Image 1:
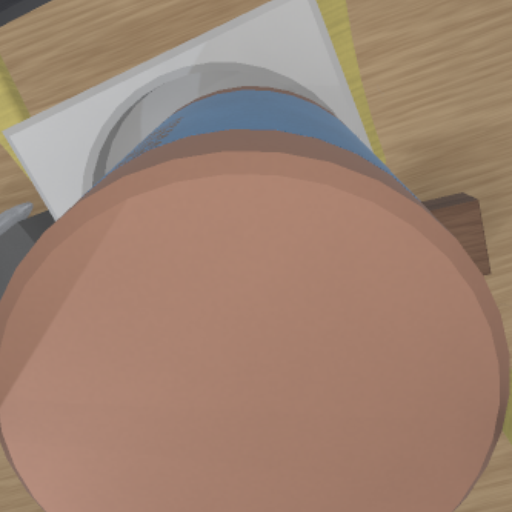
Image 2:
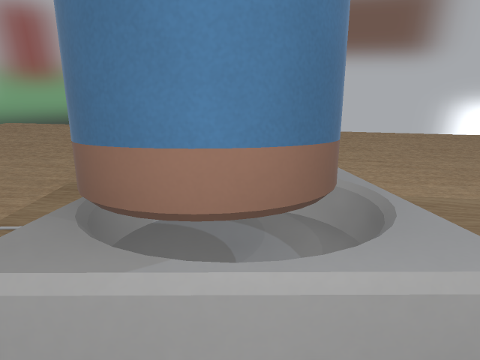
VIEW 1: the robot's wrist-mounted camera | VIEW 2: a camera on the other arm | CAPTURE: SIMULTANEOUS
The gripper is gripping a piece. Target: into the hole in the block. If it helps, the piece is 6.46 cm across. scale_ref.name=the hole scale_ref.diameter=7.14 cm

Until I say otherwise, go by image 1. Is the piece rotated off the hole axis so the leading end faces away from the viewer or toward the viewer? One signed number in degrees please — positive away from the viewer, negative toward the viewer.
0
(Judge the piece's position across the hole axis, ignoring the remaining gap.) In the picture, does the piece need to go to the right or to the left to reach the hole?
It needs to go to the left.
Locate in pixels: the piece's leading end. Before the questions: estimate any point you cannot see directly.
(252, 214)
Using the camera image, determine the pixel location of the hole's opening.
(225, 212)
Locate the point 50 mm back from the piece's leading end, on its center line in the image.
(250, 296)
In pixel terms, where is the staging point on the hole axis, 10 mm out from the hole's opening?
(223, 224)
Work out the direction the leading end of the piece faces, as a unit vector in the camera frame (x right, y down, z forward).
[0.00, -0.35, 0.94]
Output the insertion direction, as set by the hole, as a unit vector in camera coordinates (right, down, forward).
[0.00, -0.35, 0.94]
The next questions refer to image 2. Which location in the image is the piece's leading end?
(213, 182)
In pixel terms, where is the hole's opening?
(237, 192)
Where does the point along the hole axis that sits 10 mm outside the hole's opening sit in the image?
(237, 155)
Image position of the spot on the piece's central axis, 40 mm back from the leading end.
(209, 24)
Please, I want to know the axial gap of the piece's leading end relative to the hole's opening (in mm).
2.2 mm
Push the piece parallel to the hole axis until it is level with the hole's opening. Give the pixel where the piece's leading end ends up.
(213, 190)
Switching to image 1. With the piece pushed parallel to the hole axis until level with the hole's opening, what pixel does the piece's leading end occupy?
(253, 211)
